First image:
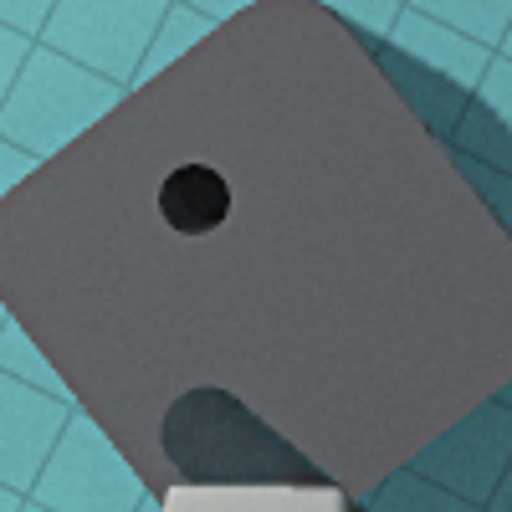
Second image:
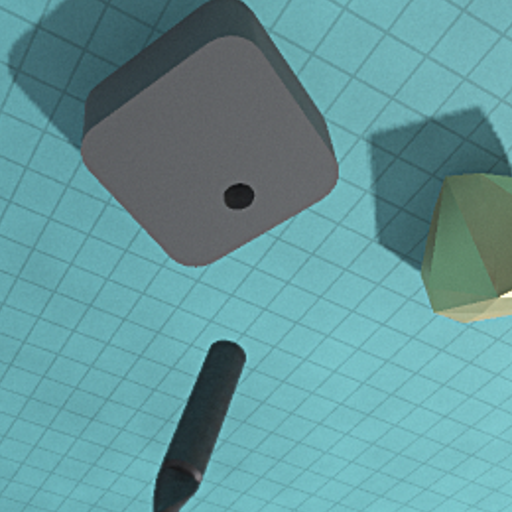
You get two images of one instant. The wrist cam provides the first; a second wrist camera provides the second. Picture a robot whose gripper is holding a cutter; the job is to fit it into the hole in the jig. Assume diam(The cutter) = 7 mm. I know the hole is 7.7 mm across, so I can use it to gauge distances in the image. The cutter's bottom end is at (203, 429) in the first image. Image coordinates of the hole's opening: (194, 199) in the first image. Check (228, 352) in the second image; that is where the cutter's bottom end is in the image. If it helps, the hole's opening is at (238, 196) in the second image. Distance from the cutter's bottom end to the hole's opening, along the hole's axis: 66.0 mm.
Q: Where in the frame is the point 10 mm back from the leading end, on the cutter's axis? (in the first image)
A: (232, 457)

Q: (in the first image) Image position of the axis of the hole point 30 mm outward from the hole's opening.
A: (159, 229)

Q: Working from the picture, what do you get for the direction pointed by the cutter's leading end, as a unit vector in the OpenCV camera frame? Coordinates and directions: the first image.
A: [-0.31, -0.04, 0.95]

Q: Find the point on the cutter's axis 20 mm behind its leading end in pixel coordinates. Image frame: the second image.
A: (198, 430)

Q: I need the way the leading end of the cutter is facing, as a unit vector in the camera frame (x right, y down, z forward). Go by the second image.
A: [0.34, -0.68, 0.64]

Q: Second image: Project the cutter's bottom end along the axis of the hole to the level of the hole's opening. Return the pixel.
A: (209, 154)

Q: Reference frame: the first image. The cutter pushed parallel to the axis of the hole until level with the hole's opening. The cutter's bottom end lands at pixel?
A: (269, 308)

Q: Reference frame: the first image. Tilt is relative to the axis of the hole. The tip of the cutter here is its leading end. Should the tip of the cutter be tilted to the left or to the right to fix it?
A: The tip should be tilted to the right.

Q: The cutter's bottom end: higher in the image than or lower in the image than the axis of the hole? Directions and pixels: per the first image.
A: Lower

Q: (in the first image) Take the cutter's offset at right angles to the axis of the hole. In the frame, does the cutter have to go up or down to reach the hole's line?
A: It has to go up in the frame.

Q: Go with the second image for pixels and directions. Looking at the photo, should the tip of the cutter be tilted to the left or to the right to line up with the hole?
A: To the left.

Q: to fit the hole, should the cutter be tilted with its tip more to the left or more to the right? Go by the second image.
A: left
